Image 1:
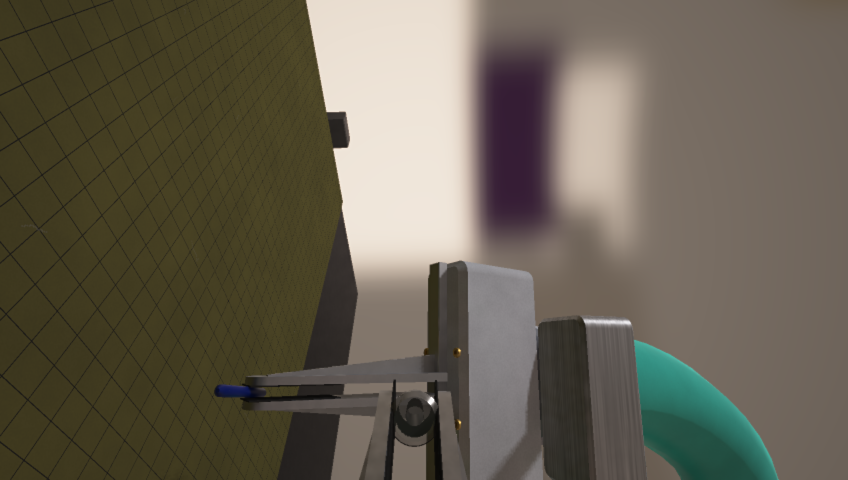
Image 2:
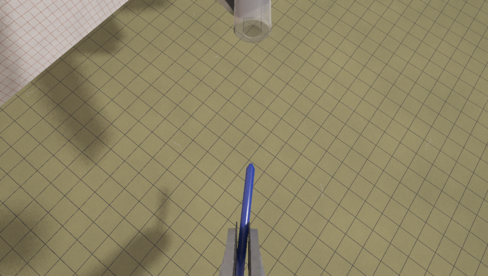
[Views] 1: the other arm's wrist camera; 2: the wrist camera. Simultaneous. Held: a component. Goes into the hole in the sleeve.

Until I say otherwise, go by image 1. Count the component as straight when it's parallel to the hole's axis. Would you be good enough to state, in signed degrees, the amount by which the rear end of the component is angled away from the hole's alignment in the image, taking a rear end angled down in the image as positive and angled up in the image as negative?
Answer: +5°
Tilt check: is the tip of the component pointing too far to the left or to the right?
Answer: right
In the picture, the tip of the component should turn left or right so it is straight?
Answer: left
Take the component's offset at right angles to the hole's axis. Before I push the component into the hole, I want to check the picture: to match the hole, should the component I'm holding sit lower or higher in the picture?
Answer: lower
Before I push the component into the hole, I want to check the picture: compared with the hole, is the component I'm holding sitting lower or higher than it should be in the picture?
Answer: higher
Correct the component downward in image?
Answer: Yes
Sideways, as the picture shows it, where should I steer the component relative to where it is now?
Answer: Further right
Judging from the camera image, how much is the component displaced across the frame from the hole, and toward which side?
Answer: 66 mm toward the left
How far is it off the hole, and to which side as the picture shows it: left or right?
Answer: 66 mm to the left
